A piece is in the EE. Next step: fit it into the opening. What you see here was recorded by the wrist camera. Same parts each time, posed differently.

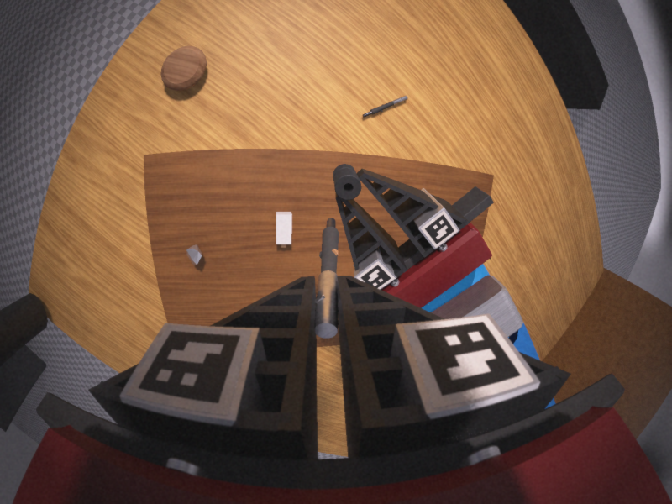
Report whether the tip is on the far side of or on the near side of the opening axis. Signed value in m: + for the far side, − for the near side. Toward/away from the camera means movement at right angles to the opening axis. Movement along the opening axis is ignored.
0.012
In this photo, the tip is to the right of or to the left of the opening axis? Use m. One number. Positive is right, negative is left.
-0.010

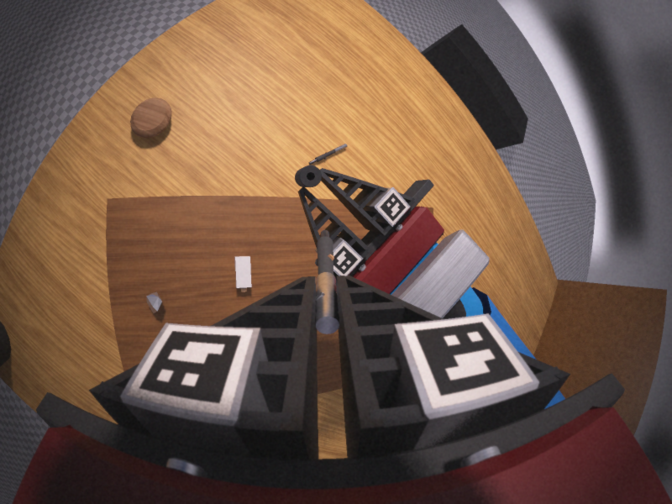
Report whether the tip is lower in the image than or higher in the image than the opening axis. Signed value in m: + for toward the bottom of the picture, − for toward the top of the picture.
0.028
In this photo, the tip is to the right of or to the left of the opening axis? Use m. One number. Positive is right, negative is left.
0.001

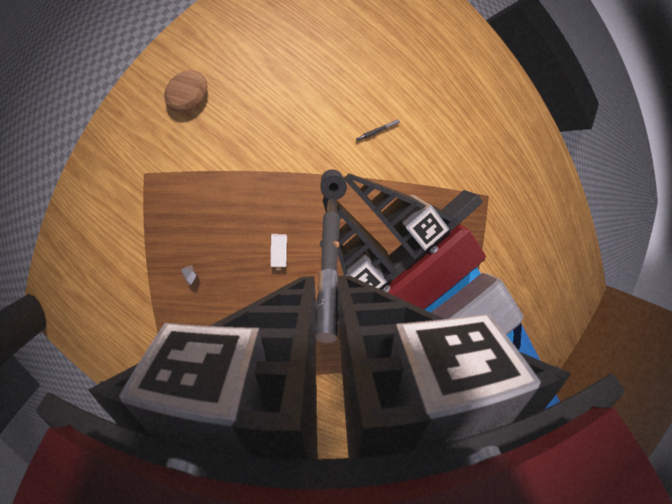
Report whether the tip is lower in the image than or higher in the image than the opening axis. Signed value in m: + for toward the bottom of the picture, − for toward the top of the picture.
0.005
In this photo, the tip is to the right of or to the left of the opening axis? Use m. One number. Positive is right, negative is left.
-0.001

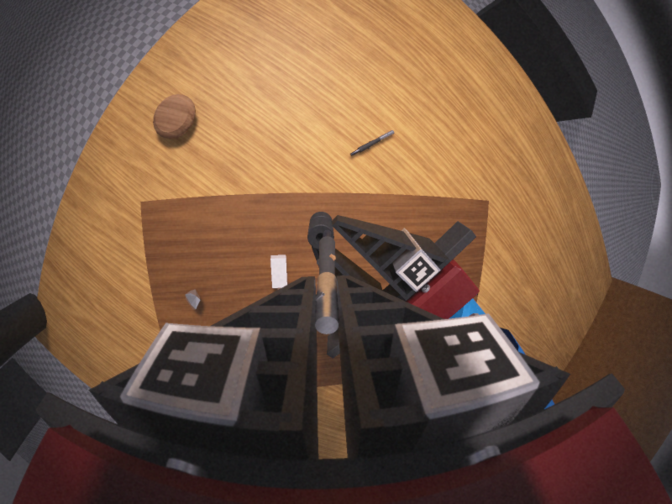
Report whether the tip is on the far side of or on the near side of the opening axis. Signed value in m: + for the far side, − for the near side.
-0.002
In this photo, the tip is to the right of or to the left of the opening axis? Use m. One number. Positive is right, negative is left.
0.003

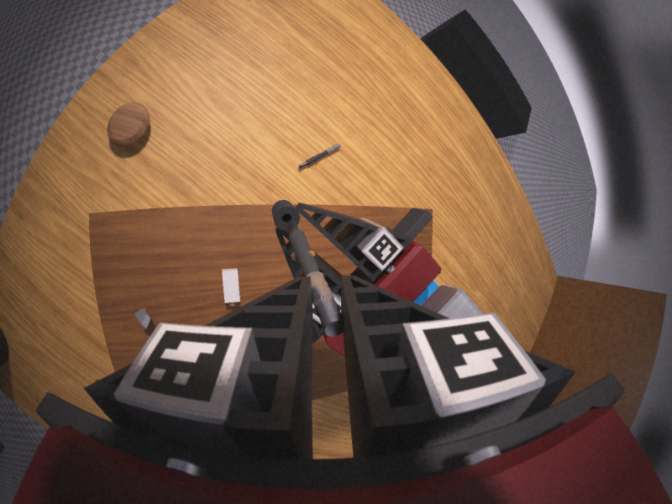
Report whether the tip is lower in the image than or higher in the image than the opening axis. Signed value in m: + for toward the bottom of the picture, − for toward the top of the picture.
0.002
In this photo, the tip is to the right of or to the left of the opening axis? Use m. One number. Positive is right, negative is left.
0.002

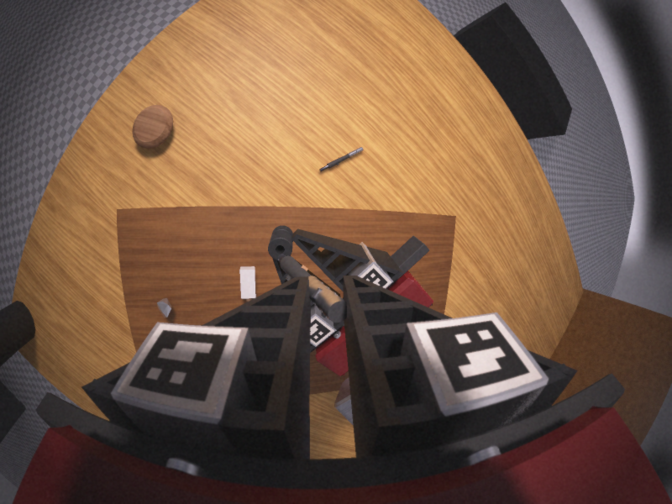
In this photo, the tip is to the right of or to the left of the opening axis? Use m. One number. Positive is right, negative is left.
0.002

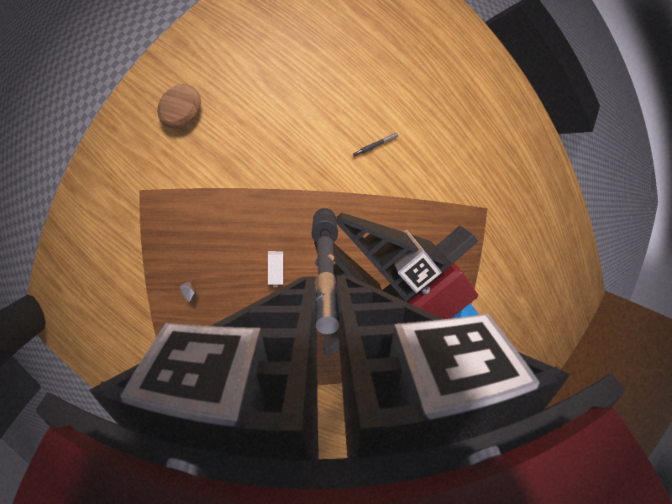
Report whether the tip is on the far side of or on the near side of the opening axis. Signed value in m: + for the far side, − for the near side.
0.000
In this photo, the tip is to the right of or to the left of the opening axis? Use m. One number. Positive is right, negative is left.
0.000

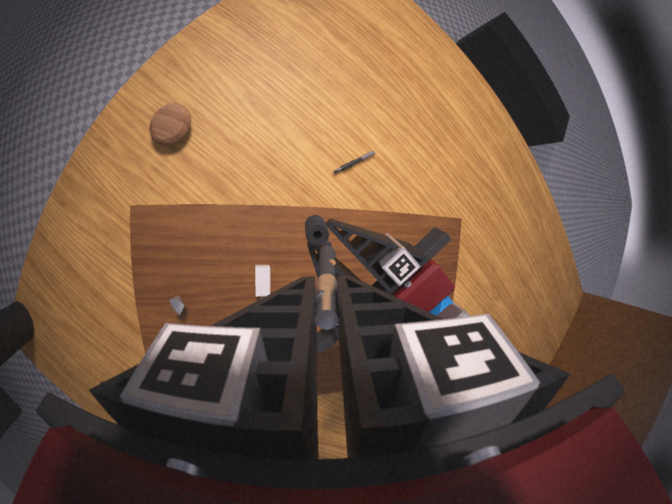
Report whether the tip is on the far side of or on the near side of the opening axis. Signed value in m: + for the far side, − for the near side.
0.001
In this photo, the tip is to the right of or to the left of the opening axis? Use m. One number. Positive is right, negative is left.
0.003
